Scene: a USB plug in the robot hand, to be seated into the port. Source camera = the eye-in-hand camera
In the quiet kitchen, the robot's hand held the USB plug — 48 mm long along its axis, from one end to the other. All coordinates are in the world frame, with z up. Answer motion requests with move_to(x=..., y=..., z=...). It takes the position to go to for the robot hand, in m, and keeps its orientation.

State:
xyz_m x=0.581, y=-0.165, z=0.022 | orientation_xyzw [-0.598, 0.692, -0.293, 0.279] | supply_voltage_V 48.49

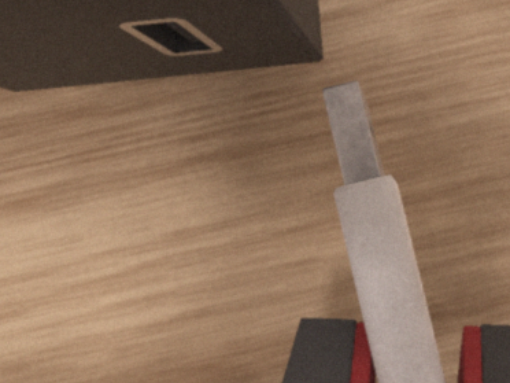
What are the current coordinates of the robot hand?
x=0.581, y=-0.165, z=0.022
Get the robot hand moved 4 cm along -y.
move_to(x=0.581, y=-0.205, z=0.022)
